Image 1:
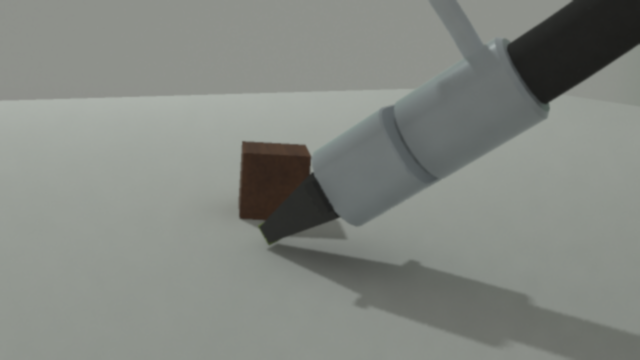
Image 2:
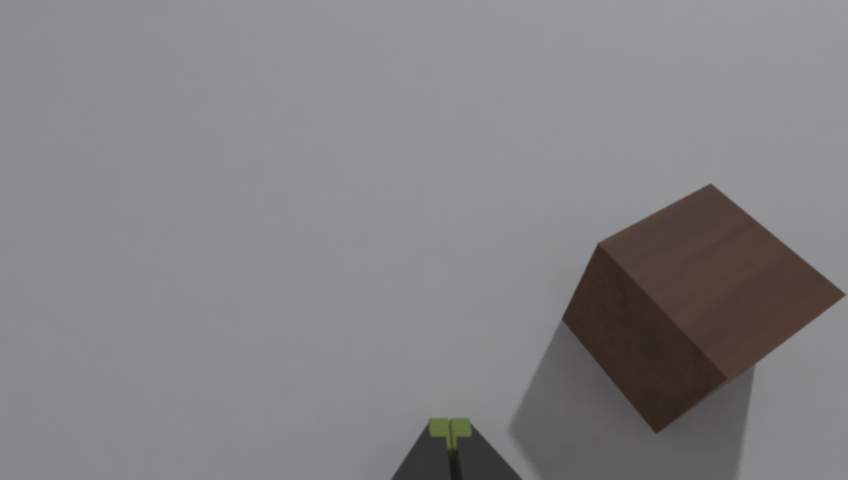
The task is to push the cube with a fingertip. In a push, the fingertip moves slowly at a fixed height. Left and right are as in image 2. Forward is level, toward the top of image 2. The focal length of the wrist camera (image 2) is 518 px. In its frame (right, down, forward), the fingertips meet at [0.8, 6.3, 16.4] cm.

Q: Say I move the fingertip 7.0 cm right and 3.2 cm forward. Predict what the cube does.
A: It slides along with almost no turn.
